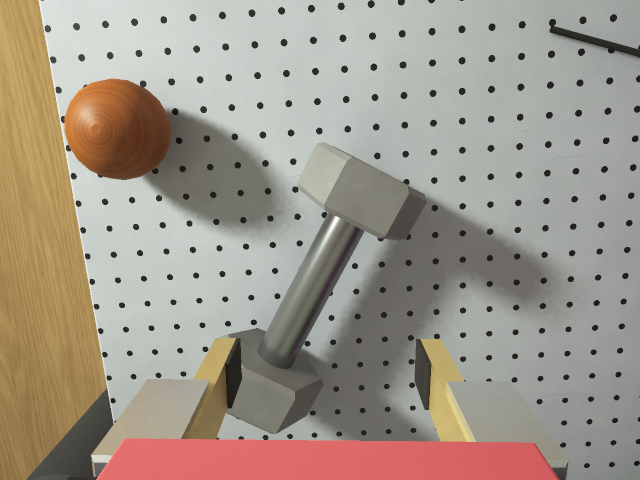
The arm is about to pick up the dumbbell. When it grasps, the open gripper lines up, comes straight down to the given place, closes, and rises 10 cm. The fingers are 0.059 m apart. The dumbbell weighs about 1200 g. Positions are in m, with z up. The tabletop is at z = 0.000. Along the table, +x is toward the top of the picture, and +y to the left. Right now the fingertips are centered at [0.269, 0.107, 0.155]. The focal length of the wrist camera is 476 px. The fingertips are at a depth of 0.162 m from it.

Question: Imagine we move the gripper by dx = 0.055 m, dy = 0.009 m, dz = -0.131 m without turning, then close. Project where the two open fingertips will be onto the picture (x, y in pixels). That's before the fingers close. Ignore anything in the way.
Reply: [261, 169] and [362, 169]

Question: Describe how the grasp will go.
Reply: A finger hits the dumbbell on the way in.
